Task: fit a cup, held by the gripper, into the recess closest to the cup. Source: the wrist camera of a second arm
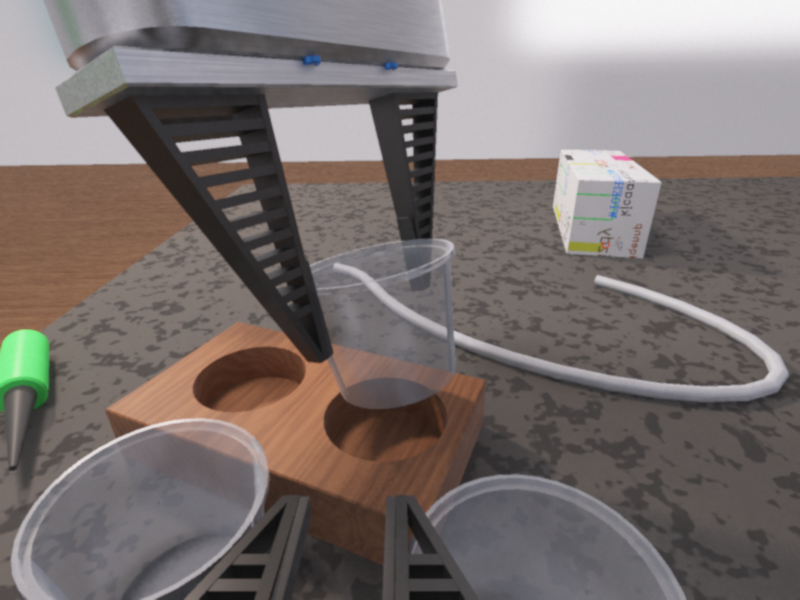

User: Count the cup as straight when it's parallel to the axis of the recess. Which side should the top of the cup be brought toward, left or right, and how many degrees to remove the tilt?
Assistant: Right, 10.7°
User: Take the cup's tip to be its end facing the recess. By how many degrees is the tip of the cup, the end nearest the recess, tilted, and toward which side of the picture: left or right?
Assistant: 10.7° to the right
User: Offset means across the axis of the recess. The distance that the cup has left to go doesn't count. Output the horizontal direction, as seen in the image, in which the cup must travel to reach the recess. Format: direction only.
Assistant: left
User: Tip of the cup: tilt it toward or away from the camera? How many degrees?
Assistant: Away, 9.3°
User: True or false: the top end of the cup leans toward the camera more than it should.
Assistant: False
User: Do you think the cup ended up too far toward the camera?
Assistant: No
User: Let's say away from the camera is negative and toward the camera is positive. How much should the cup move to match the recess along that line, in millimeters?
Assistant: +4 mm
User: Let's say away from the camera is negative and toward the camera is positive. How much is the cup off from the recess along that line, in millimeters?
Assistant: -4 mm
